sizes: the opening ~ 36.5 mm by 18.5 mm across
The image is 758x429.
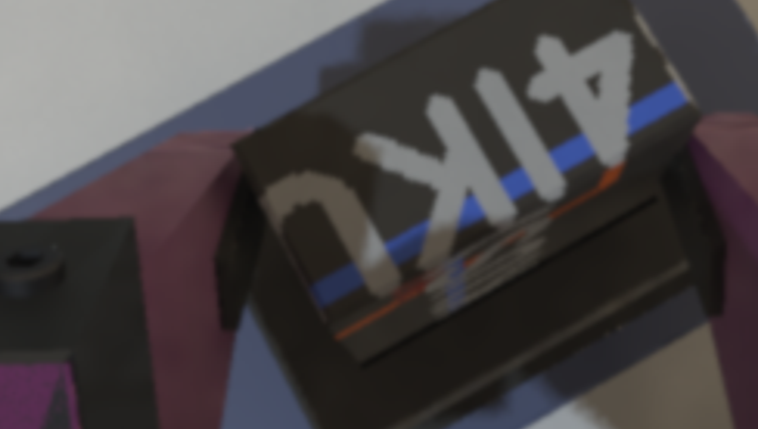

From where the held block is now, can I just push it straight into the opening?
Yes. It's lined up and straight, so slide it straight in.
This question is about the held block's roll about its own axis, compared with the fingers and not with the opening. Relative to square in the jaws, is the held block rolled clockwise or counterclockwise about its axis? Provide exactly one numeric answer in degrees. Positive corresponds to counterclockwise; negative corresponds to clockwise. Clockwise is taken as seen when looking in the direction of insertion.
28
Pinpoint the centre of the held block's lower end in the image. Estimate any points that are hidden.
(466, 208)
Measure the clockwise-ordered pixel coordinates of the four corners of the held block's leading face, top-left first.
(291, 221), (565, 69), (642, 195), (363, 354)
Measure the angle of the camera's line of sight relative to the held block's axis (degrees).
10
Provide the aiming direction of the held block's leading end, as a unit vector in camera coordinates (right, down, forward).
[0.03, 0.25, 0.97]
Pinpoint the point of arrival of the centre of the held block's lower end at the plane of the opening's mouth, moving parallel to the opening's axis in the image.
(466, 211)
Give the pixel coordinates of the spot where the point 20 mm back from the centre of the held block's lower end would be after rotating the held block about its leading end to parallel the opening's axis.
(465, 170)
